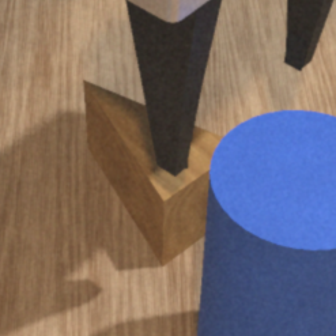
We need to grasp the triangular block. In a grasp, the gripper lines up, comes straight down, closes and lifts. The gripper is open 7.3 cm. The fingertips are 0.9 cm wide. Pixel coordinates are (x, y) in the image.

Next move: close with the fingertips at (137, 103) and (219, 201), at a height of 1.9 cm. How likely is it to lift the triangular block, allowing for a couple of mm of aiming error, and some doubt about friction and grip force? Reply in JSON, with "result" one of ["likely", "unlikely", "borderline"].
{"result": "borderline"}
